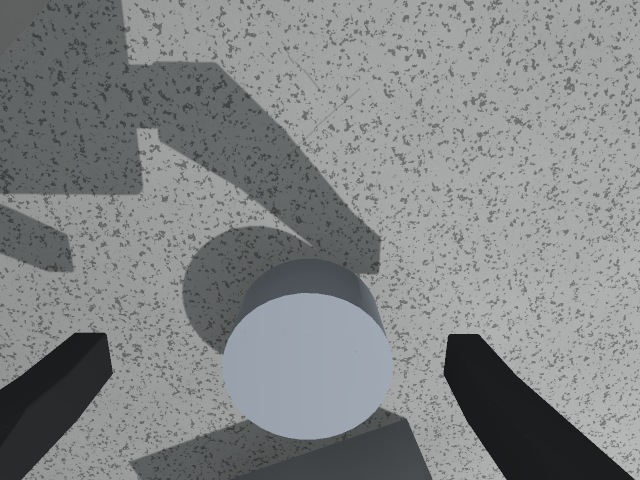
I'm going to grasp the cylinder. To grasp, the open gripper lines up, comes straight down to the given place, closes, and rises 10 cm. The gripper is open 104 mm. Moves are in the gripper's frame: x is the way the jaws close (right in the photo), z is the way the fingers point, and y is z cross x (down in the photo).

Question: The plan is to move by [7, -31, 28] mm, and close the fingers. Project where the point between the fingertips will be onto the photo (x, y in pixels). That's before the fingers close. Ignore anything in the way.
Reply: [303, 234]

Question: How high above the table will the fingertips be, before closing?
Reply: 16 mm

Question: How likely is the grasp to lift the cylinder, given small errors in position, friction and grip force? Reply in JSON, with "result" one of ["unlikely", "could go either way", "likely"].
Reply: {"result": "unlikely"}

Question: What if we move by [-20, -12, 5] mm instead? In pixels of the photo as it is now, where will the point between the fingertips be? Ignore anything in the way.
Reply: [216, 312]

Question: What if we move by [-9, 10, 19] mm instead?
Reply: [258, 347]
